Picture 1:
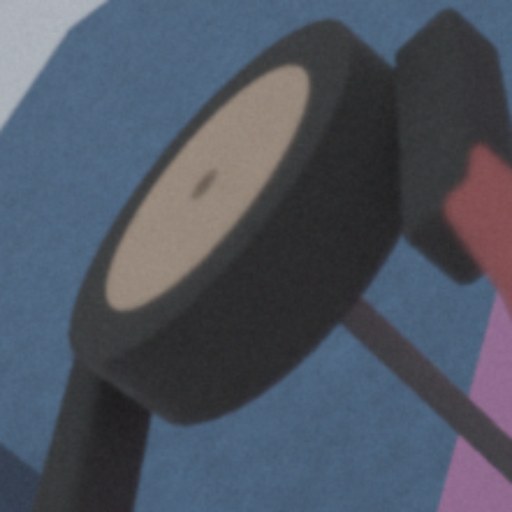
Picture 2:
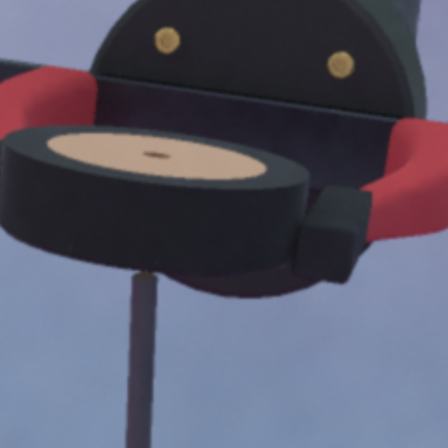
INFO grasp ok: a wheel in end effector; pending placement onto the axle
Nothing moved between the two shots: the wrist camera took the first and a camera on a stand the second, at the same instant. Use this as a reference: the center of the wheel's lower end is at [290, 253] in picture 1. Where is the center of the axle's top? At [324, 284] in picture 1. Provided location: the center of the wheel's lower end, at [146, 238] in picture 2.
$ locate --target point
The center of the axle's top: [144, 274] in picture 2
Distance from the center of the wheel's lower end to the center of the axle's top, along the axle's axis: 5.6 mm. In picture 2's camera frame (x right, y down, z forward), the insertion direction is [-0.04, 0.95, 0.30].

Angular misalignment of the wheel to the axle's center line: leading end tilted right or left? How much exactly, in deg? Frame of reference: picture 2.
Left, 5 degrees
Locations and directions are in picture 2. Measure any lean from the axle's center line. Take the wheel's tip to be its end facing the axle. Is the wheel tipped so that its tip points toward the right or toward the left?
Its tip points toward the left.
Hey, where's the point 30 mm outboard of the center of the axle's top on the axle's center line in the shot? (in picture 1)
[131, 102]
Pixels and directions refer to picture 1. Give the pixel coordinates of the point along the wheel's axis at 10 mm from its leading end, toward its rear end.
[222, 199]
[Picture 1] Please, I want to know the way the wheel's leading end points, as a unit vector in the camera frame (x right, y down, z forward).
[0.73, 0.59, 0.33]
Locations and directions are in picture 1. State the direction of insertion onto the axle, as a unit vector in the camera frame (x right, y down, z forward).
[0.68, 0.65, 0.35]
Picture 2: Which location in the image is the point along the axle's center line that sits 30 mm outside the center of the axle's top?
[152, 73]
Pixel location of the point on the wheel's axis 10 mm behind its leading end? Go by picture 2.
[154, 172]
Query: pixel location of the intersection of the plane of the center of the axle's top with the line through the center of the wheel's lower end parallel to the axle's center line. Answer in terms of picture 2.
[145, 274]
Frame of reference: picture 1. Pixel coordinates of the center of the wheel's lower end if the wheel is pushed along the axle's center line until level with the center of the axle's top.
[323, 285]
